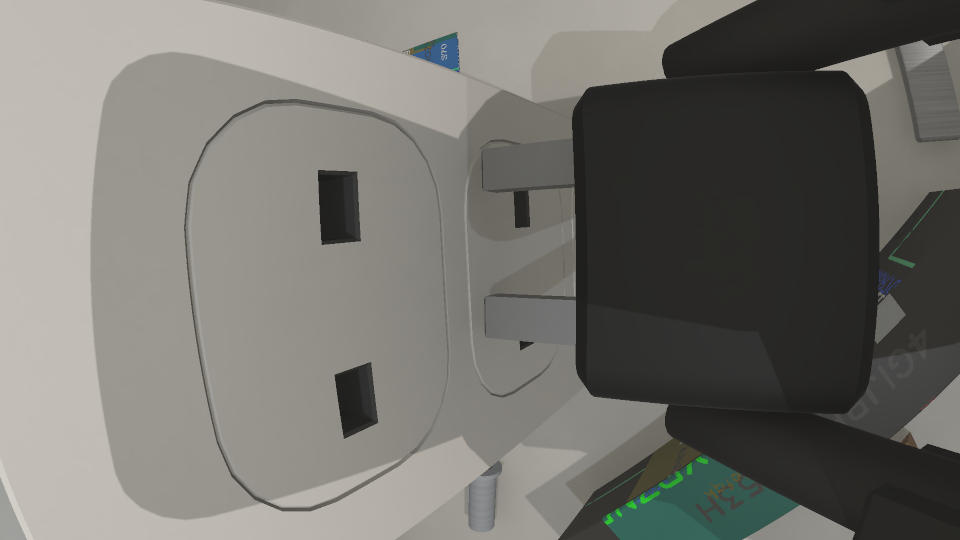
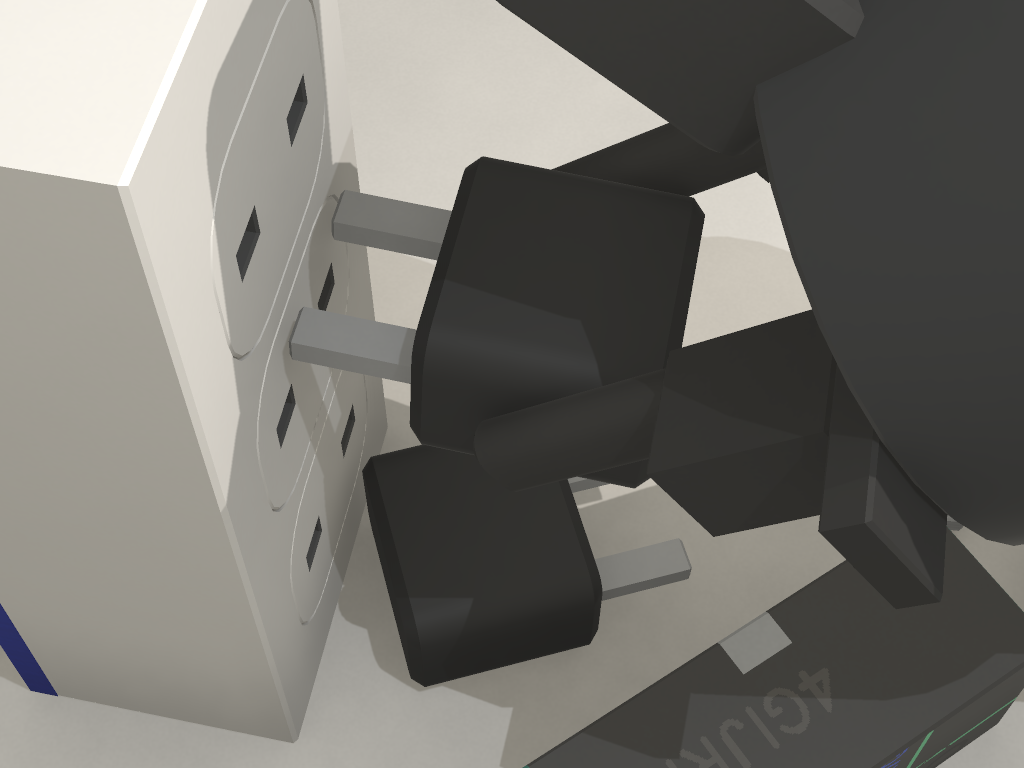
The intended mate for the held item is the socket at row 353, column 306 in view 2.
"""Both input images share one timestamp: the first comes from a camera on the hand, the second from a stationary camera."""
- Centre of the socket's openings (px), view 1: (524, 266)
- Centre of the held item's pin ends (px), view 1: (488, 243)
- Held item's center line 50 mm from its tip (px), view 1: (840, 242)
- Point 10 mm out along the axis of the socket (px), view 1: (576, 267)
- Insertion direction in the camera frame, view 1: [-0.83, -0.02, 0.56]
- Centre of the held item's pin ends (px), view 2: (316, 271)
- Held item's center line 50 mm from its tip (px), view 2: (664, 342)
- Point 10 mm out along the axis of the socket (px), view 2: (372, 365)
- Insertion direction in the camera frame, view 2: [-0.98, -0.17, 0.11]
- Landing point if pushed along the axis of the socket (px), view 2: (306, 269)
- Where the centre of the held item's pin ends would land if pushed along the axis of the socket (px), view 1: (480, 243)
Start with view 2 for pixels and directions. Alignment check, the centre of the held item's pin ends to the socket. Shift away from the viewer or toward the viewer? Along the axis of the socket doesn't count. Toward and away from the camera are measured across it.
Away
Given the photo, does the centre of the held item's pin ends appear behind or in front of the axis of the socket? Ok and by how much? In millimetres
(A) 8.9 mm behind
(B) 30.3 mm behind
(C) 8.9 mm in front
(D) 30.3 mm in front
C
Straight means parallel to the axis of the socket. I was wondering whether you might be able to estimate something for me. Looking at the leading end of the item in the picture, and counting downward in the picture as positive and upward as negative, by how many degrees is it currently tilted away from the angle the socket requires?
-2°
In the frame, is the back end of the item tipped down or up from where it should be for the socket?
down
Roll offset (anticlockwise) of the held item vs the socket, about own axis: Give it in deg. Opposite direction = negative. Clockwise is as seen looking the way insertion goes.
-3
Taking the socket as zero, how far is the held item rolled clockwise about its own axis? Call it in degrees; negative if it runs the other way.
3
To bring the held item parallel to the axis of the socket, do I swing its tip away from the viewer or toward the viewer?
Away
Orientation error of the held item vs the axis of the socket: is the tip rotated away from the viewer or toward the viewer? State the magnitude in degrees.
Toward, 2°
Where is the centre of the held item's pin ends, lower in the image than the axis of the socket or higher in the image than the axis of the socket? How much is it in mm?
Higher, 11.8 mm
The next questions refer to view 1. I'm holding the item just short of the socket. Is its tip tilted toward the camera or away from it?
Toward the camera.
